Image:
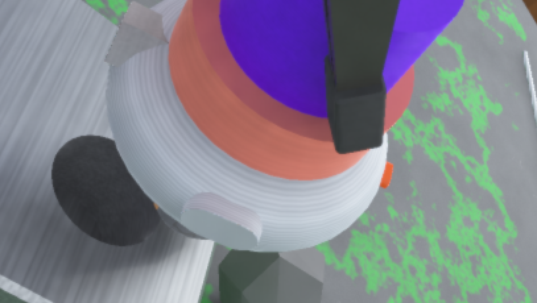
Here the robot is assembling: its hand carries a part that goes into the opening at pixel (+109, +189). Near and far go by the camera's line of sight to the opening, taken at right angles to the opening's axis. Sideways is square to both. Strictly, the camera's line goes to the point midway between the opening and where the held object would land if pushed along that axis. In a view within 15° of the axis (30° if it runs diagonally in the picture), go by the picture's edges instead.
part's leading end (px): [194, 202]
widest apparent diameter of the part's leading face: 81 px
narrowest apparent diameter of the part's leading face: 67 px
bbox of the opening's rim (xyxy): [51, 135, 161, 245]
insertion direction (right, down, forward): [-0.69, 0.39, 0.60]
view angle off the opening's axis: 41.8 degrees
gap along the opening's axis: 4.0 mm
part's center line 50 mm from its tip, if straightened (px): [345, 93]
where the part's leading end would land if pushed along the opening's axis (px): [184, 209]
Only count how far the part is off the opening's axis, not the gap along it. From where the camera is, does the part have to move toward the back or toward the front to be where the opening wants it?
front
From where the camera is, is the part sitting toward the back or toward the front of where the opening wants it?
back
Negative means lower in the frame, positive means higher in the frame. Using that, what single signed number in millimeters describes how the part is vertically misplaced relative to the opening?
-13.5 mm
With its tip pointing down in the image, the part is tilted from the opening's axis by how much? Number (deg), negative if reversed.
+10.9
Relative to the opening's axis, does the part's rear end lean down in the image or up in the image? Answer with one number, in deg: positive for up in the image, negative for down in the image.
+10.9
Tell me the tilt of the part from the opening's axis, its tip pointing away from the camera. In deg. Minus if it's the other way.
+13.5
